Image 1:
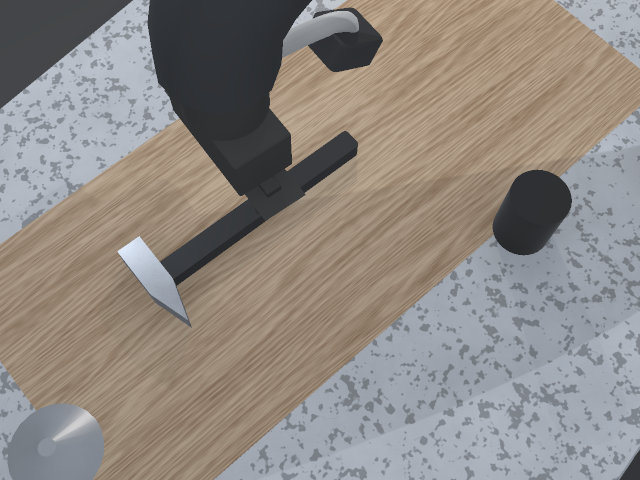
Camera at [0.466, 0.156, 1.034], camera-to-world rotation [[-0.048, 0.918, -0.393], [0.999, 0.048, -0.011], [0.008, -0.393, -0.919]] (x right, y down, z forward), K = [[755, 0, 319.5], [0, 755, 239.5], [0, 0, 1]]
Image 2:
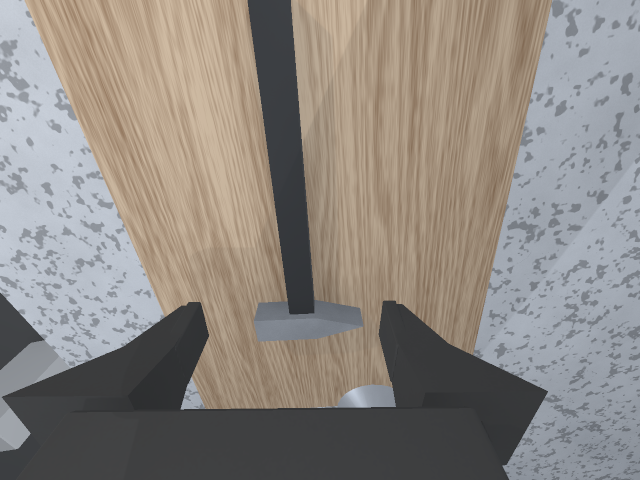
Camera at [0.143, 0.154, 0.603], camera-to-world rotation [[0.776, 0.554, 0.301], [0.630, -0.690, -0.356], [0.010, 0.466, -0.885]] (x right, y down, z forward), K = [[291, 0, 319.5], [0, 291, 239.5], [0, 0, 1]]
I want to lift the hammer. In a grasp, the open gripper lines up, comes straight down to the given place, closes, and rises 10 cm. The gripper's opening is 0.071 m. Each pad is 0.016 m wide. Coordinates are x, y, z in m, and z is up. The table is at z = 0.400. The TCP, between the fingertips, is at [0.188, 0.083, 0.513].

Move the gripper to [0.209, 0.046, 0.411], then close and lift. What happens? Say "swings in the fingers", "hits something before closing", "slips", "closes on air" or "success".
success
